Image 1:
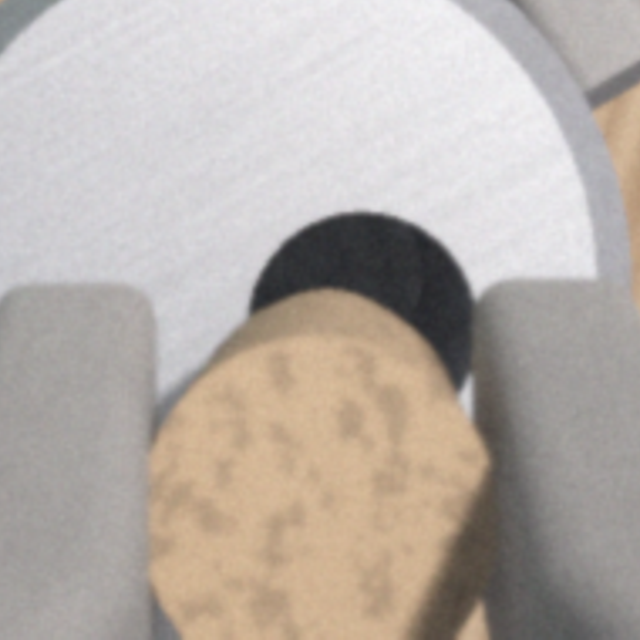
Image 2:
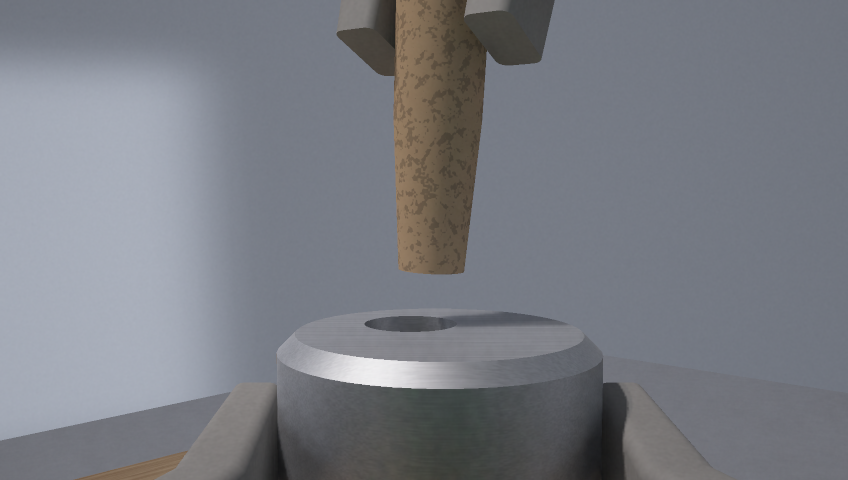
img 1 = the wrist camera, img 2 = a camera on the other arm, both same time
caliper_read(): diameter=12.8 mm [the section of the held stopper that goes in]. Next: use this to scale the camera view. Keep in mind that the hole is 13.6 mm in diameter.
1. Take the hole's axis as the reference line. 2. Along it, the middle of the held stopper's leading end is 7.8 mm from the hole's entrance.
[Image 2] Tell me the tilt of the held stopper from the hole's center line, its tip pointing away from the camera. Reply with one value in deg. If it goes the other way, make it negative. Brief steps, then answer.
If it were straight, the held stopper would be seen about 84° from end-on
It's seen about 83° from end-on
Its back end leans 84 - 83 = 1° closer to the camera, so its tip points farther from the camera
So: 1
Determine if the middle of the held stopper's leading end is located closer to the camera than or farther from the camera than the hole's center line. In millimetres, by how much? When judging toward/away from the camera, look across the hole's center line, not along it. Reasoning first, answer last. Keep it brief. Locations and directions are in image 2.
Tip at [431, 270], hole at [410, 323]
Gap along the axis ≈ 7.8 mm
Pushed straight in, it lands at [431, 322]
Its miss has a component of 0.7 px farther from the camera
Scale that way ≈ 1.17 px/mm
Offset = 0.7 / 1.17 = 0.6 mm
So: 0.6 mm farther
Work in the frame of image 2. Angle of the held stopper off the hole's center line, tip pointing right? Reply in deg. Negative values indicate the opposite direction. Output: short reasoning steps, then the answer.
Tip at [431, 270]
30 mm back along its center line: [440, 62]
If it were straight, that would be at [431, 63]
The difference has a component of 8.6 px right
At about 6.95 px/mm, that's 8.6 / 6.95 = 1.2 mm
Its back end leans asin(1.2 / 30) = 2° that way, so its tip points left
So: -2
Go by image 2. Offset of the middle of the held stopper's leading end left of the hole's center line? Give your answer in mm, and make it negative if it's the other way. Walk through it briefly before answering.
Tip at [431, 270], hole at [410, 323]
Gap along the axis ≈ 7.8 mm
Pushed straight in, it lands at [431, 322]
Its miss has a component of 20.6 px right
Scale that way ≈ 6.79 px/mm
Offset = 20.6 / 6.79 = 3.0 mm
So: -3.0
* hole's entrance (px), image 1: [362, 328]
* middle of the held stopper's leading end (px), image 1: [327, 378]
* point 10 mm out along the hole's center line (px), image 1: [372, 346]
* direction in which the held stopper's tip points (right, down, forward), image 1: [0.05, 0.09, 0.99]
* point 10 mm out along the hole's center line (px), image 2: [410, 255]
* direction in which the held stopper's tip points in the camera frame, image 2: [-0.04, 1.00, 0.08]
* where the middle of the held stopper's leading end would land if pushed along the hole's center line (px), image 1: [322, 363]
